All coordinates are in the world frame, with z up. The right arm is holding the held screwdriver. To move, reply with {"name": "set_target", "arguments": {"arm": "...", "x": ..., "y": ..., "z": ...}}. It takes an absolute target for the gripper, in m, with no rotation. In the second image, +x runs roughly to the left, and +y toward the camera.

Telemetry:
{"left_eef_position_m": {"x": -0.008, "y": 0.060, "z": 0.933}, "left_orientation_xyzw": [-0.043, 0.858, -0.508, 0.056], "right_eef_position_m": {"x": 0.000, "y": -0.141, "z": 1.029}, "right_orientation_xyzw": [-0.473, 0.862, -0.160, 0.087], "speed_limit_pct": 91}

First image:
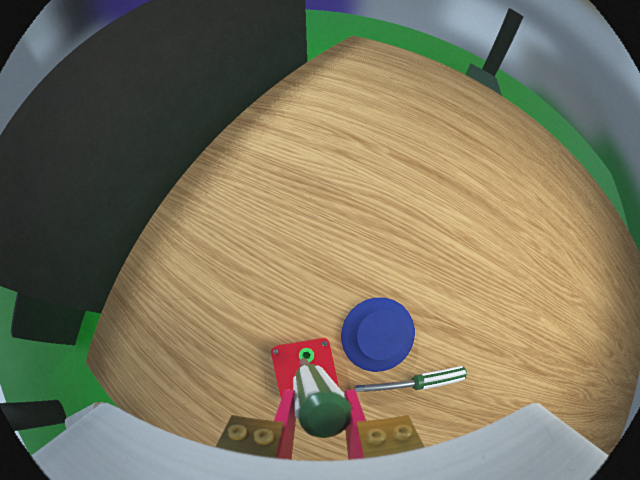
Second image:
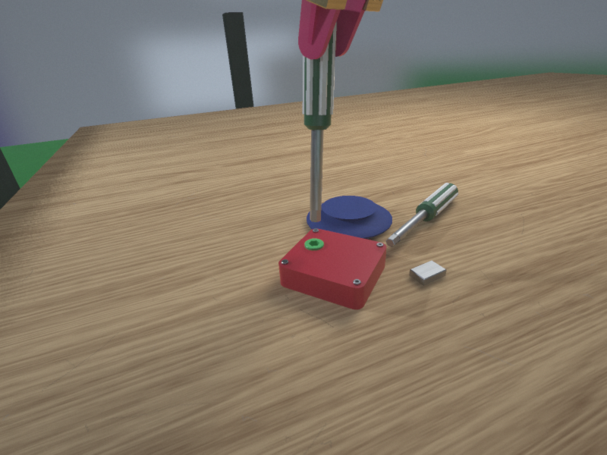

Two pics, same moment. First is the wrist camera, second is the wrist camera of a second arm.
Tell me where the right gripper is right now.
{"x": 0.000, "y": -0.141, "z": 1.029}
